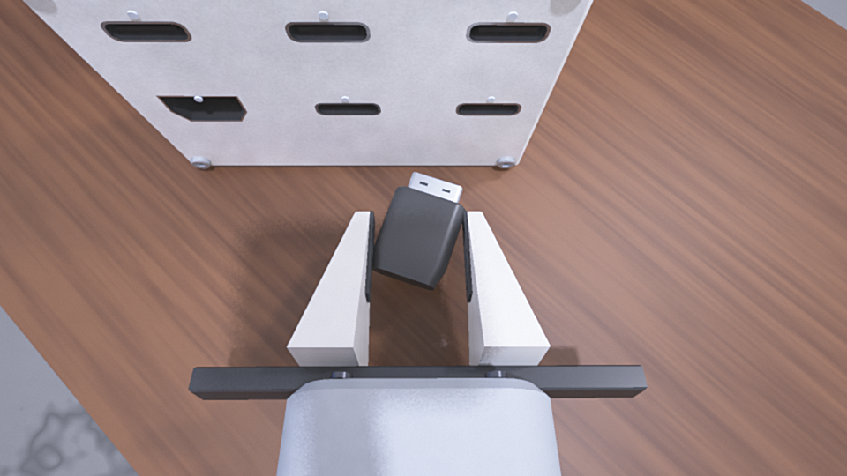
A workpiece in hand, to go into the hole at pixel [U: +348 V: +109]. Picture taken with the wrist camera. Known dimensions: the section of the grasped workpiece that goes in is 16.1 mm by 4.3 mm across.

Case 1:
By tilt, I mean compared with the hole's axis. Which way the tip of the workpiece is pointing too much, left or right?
It points too much to the right.
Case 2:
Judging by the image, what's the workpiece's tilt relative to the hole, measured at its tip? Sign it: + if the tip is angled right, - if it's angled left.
19.0°
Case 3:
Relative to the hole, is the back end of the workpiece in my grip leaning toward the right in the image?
No
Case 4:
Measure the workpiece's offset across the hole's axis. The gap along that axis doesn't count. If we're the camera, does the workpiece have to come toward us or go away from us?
toward us
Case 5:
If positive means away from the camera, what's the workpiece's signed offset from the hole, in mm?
+15 mm
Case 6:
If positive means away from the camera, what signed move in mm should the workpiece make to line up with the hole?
-15 mm
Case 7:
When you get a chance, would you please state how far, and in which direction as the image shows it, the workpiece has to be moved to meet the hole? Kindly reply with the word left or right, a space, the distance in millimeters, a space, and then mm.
left 26 mm
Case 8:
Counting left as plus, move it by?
26 mm
